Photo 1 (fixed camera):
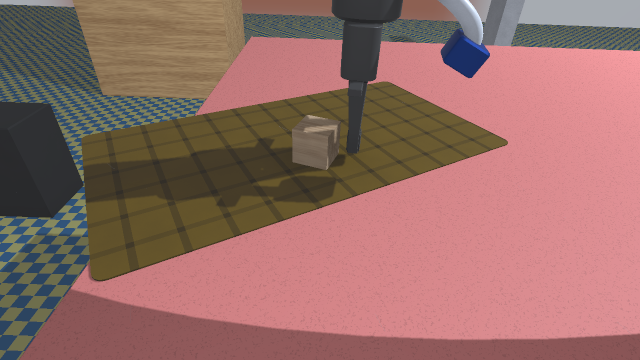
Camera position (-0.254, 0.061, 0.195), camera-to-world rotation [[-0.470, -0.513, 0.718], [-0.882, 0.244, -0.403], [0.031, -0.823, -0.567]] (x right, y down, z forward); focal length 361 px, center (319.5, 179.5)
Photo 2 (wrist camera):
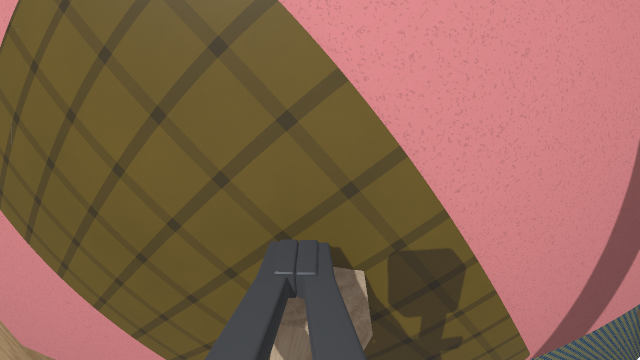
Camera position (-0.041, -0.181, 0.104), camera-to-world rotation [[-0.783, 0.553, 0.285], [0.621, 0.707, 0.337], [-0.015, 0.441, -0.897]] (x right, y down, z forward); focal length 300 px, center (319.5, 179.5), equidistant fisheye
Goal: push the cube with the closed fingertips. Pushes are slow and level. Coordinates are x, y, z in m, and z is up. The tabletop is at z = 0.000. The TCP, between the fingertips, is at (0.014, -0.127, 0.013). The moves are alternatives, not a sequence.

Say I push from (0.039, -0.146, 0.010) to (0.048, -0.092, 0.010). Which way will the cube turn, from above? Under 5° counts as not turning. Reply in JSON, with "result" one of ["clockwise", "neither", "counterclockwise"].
{"result": "counterclockwise"}

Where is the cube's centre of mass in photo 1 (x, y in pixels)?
(316, 141)

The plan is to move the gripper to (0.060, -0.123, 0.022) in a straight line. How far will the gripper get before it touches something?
About 0.013 m

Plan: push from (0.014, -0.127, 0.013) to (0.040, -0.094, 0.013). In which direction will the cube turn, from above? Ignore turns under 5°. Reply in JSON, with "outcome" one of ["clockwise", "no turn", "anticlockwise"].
{"outcome": "anticlockwise"}

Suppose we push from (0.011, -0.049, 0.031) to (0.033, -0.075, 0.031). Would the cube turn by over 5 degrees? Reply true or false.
true
